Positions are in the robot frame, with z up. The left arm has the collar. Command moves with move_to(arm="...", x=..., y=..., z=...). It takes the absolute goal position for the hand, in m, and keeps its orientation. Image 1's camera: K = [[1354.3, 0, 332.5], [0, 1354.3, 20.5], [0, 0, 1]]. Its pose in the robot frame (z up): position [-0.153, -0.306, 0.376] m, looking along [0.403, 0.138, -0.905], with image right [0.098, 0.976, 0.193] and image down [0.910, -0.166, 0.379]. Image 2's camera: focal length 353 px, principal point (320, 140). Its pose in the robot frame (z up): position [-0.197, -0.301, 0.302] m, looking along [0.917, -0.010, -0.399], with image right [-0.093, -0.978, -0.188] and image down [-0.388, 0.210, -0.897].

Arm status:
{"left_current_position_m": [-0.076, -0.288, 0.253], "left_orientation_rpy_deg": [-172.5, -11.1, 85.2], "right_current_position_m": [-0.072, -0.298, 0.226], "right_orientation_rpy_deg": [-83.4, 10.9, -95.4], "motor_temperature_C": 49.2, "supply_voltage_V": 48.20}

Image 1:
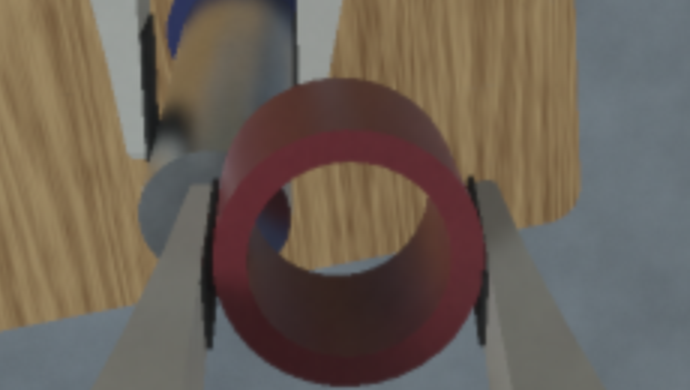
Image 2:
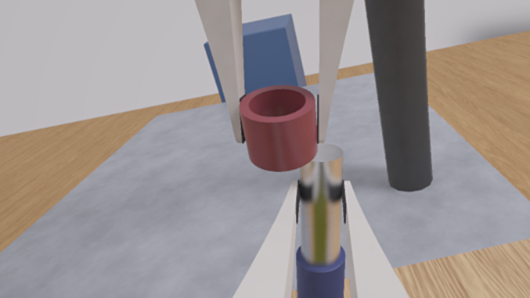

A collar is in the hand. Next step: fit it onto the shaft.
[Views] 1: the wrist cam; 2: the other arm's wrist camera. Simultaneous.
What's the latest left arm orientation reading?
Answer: [-172.5, -11.1, 85.2]
